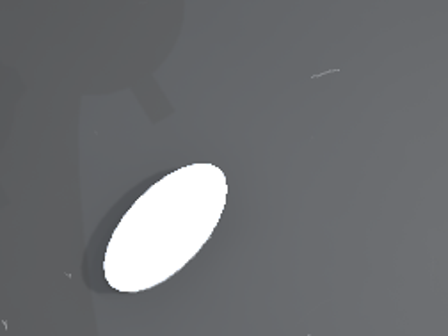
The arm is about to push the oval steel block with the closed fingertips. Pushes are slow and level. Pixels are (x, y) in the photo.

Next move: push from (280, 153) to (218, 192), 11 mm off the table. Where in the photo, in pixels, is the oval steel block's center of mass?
(166, 228)

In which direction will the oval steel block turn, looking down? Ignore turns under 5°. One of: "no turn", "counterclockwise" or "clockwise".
no turn
